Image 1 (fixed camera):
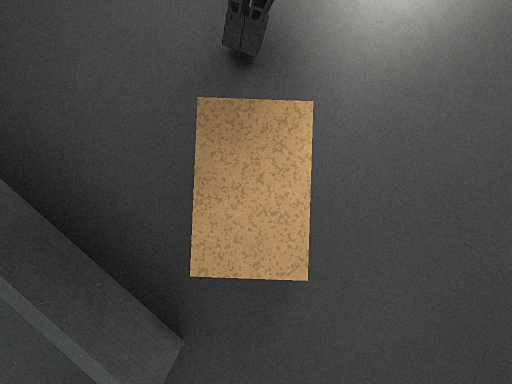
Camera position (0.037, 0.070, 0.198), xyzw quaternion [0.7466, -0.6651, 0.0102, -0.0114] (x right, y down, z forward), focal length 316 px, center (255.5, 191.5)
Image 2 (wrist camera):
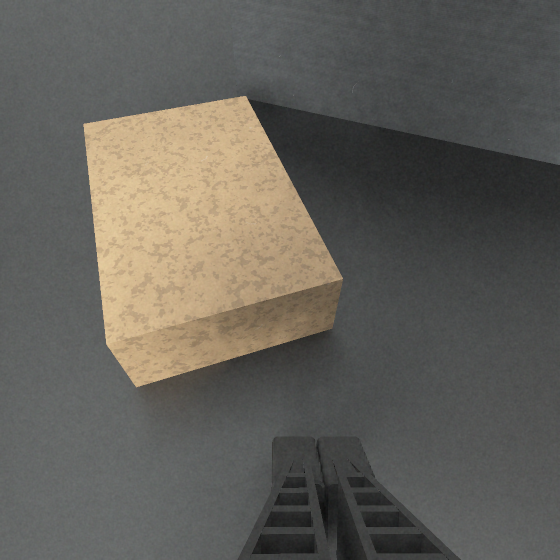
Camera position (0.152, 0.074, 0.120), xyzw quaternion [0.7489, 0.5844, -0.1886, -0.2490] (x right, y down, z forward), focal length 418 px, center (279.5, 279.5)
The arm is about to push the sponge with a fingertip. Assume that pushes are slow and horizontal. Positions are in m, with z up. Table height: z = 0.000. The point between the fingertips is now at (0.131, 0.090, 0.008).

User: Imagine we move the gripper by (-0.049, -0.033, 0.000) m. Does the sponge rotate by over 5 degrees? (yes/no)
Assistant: yes

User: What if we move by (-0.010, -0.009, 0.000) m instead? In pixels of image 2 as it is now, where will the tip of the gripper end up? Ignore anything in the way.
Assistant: (270, 433)

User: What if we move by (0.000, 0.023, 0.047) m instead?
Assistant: (468, 361)
